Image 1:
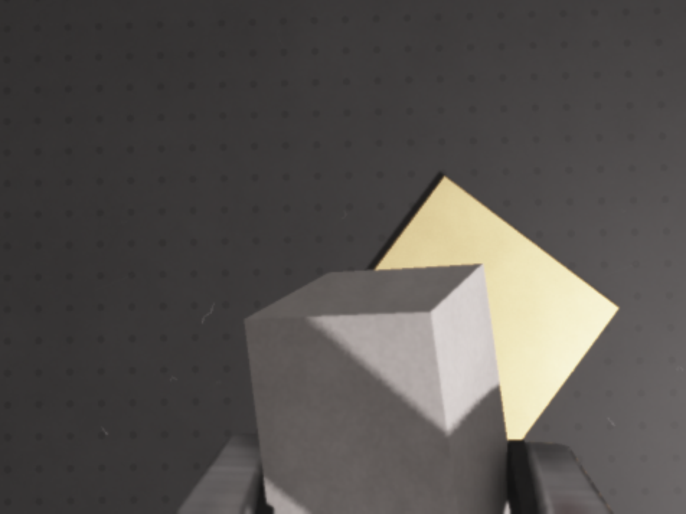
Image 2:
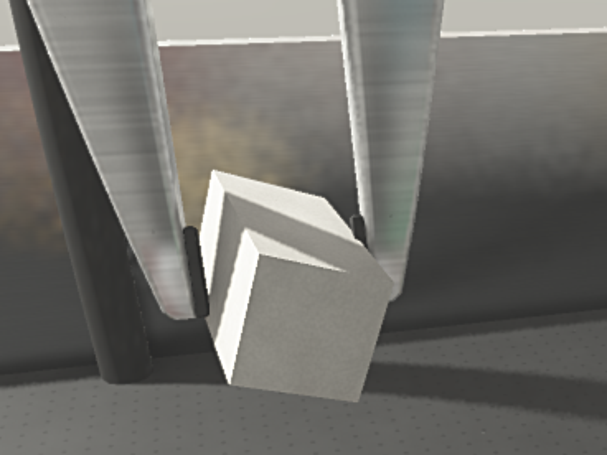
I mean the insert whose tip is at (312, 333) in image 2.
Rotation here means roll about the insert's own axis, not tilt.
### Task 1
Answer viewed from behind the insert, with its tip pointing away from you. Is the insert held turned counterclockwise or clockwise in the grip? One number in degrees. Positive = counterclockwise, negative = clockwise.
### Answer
20.2
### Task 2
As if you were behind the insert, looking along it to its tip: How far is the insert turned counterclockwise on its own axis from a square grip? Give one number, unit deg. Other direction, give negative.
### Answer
20.2
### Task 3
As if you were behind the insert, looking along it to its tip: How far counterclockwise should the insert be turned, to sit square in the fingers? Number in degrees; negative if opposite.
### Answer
-20.2
